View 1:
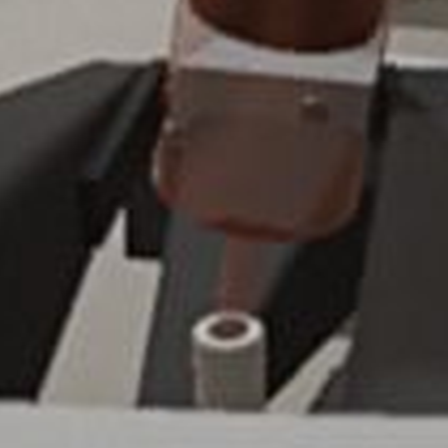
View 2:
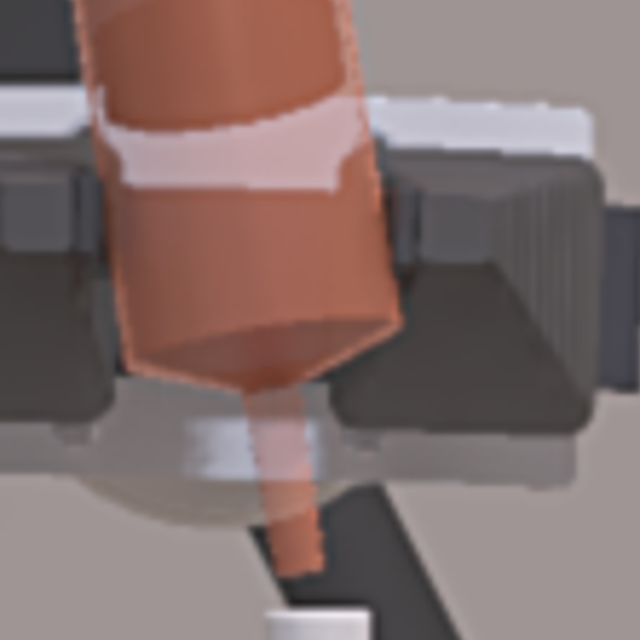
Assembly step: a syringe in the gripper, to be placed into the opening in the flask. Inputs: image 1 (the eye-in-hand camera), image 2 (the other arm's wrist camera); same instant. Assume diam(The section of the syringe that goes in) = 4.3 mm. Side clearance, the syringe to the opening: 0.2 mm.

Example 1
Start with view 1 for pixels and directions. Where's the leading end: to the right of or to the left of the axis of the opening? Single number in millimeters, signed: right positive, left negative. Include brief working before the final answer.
Leading end at (233, 323), opening at (228, 329)
Gap along the axis ≈ 2.8 mm
Pushed straight in, it lands at (234, 346)
Its miss has a component of 5.5 px right
Scale that way ≈ 9.53 px/mm
Offset = 5.5 / 9.53 = 0.6 mm
Answer: 0.6
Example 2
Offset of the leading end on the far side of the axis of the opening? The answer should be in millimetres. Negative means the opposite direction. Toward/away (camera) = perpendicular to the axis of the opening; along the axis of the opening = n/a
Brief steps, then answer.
View 1: leading end at (233, 323), opening at (228, 329)
View 2: leading end at (300, 572), opening at (316, 611)
Let g be the gap along the axis, d the offset away from view 1's camera, and s the offset to the right in view 1
s ≈ 0.6 mm
In view 1 it looks 0.6 mm out along the axis: 0.84 g + 0.54 d = 0.6
In view 2 it looks 2.8 mm out along the axis: 1.0 g = 2.8
Solving: g = 2.8 mm, d = -3.2 mm
Answer: -3.2
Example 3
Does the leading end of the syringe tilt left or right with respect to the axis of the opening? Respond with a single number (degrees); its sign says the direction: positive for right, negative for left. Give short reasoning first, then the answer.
Leading end at (233, 323)
30 mm back along its center line: (274, 65)
If it were straight, that would be at (223, 55)
The difference has a component of 50.3 px right
At about 10.55 px/mm, that's 50.3 / 10.55 = 4.8 mm
Its tail end leans asin(4.8 / 30) = 9° that way, so its leading end points left
Answer: -9
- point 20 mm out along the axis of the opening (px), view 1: (221, 160)
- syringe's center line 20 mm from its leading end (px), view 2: (256, 302)
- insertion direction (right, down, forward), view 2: [-0.01, 1.00, 0.08]
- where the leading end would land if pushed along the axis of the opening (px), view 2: (299, 610)
